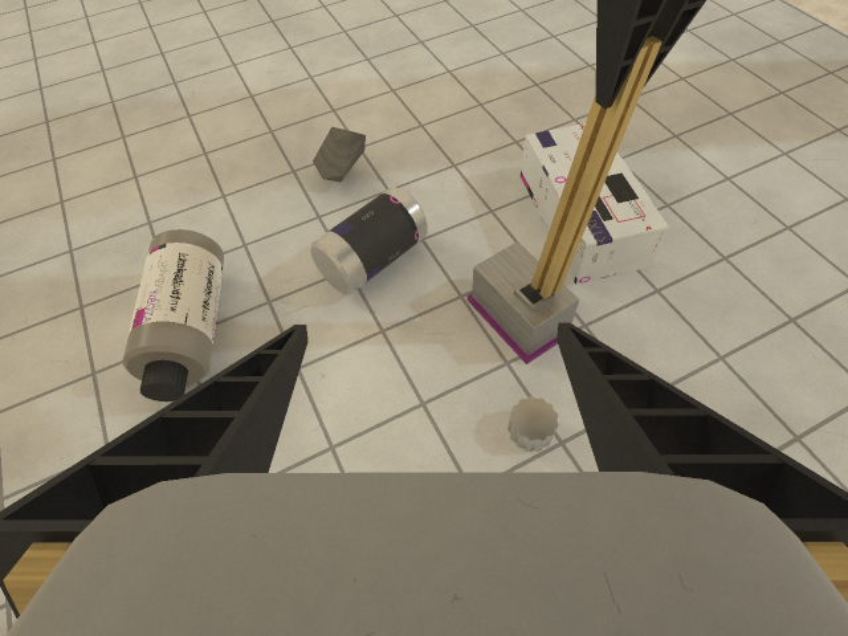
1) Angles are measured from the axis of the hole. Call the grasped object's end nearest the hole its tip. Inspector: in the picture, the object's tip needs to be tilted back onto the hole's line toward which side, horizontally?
Right

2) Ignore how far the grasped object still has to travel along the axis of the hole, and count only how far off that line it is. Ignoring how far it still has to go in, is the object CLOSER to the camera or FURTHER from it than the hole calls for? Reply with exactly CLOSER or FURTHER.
FURTHER

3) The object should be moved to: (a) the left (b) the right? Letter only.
a

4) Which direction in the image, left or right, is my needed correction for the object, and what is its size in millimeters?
Left, 4.6 mm

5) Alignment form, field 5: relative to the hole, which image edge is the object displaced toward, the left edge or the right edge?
Right edge

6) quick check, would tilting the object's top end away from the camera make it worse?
yes

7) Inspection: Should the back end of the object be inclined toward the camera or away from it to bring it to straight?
The back end should be inclined 5° toward the camera.
